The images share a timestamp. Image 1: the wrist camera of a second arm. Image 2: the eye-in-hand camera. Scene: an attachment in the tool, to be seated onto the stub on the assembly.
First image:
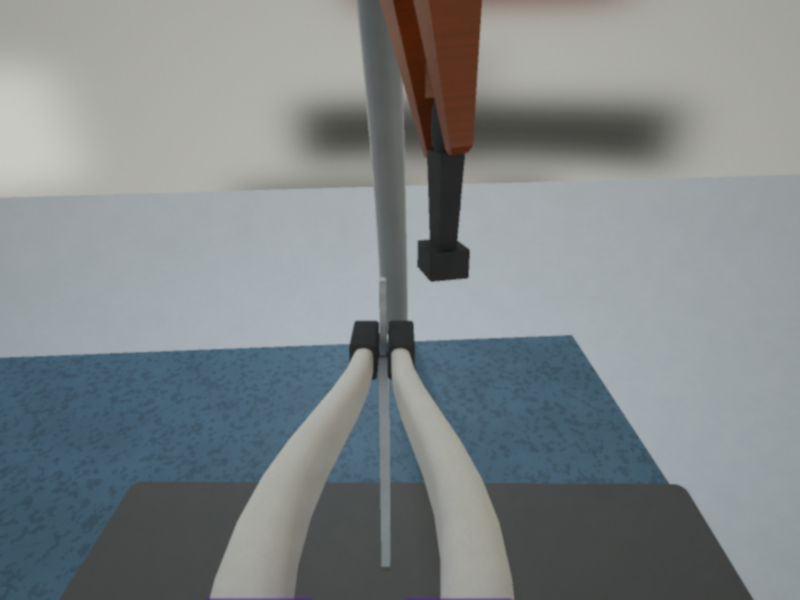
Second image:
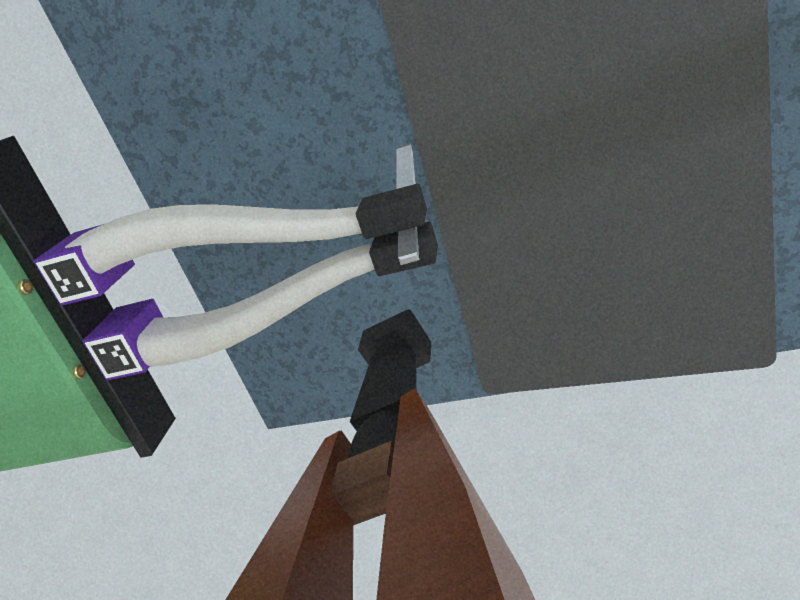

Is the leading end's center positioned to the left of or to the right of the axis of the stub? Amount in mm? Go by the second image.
Left, 4 mm

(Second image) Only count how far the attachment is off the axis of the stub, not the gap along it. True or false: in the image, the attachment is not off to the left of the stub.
False

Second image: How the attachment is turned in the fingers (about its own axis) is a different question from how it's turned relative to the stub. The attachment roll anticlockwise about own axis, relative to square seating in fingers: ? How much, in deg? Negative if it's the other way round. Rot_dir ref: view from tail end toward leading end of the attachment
-0.7

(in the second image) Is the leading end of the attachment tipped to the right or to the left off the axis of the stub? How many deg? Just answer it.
Right, 4.9°

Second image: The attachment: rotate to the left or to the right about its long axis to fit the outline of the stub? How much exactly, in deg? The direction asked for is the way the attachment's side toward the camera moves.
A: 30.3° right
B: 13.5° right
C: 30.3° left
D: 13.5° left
B

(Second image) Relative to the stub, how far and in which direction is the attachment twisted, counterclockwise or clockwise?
It's twisted 13.5° counterclockwise.

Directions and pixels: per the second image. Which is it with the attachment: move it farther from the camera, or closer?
Move it closer to the camera, 22 mm.

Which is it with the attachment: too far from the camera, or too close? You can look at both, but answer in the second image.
Too far from the camera, 22 mm.

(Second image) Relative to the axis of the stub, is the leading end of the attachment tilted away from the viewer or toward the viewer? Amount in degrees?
Toward, 1.0°
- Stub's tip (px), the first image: (382, 278)
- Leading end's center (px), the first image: (442, 272)
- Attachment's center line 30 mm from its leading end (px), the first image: (444, 179)
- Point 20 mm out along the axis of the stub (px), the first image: (381, 221)
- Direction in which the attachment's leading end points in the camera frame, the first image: [0.01, 0.93, 0.37]
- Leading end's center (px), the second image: (397, 337)
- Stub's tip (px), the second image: (408, 259)
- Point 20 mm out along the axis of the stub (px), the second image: (410, 291)
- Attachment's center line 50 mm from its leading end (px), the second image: (377, 457)
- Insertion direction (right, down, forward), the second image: [0.00, -0.45, 0.89]
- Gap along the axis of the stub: 5 mm
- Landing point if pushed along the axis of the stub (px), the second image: (397, 329)
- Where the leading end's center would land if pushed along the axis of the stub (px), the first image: (441, 286)
